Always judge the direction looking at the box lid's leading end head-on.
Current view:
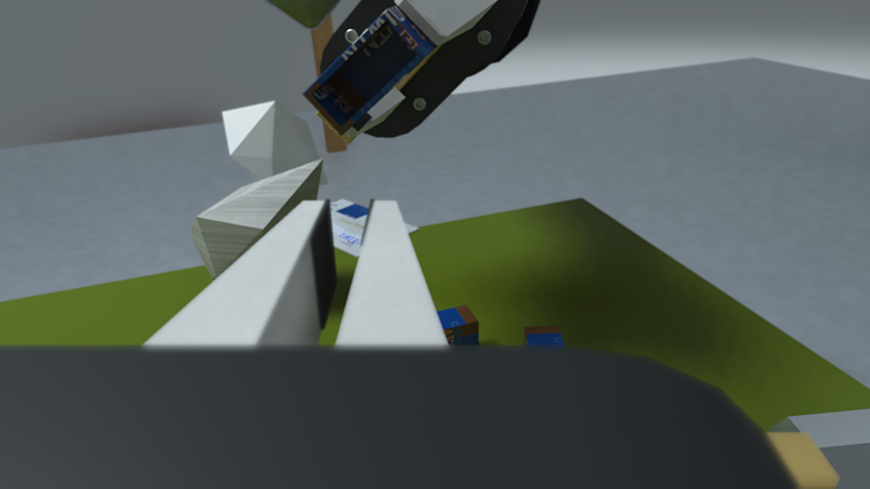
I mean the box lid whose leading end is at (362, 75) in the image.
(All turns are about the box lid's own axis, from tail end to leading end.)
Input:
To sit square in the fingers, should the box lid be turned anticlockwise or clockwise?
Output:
anticlockwise
